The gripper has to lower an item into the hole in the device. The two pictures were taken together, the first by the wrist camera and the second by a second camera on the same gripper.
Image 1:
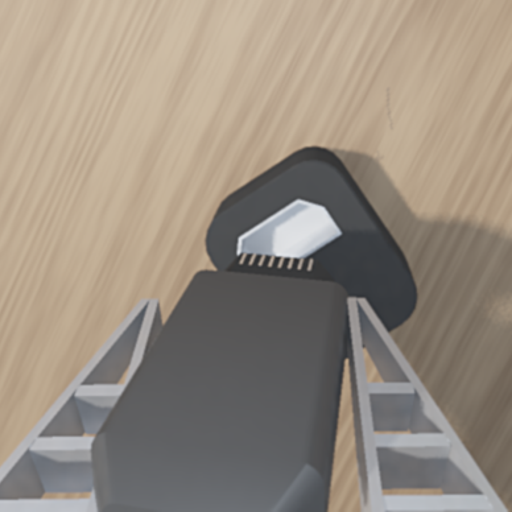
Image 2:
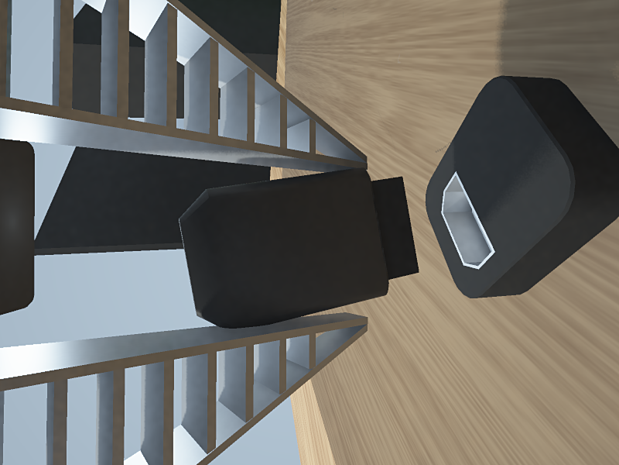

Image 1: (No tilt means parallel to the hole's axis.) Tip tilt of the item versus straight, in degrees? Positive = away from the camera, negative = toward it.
-6°
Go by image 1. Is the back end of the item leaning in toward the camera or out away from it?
away
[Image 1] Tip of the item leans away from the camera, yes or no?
No
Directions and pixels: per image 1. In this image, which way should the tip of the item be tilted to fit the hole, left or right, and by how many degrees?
Left, 7 degrees
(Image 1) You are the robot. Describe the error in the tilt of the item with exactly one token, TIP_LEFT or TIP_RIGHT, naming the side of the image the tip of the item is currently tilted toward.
TIP_RIGHT
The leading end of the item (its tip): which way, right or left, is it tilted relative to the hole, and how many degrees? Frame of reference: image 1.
Right, 7°
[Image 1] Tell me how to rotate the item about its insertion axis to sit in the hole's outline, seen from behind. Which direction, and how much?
Counterclockwise, 34 degrees
